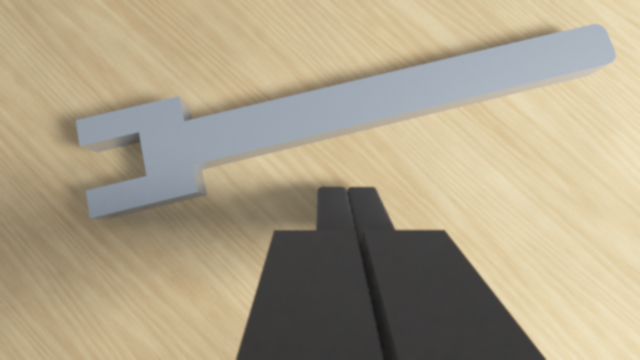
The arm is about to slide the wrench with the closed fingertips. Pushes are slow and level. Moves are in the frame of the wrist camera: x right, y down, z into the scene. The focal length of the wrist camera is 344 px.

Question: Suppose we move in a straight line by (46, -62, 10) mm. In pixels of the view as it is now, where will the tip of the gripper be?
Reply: (451, 58)

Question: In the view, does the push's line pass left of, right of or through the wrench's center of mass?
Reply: Right of it

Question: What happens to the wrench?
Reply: It slides, and turns counterclockwise by about 15° (seen from above).
